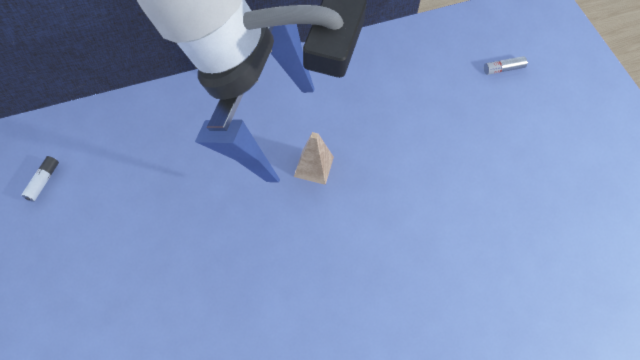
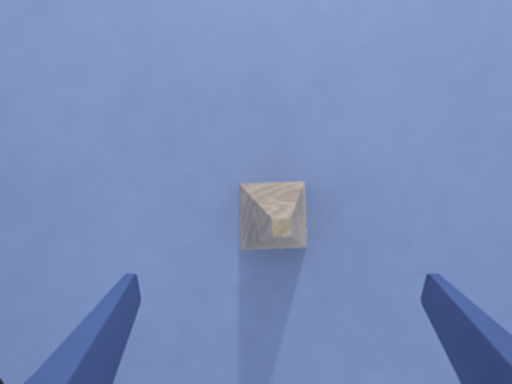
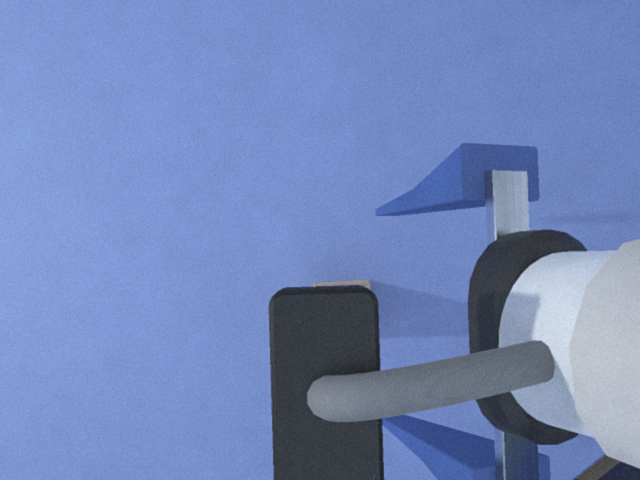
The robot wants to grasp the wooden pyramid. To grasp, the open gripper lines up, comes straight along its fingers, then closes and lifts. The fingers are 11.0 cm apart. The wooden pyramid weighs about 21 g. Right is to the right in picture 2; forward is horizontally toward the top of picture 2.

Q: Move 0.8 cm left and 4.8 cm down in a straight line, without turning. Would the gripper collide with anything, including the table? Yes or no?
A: No
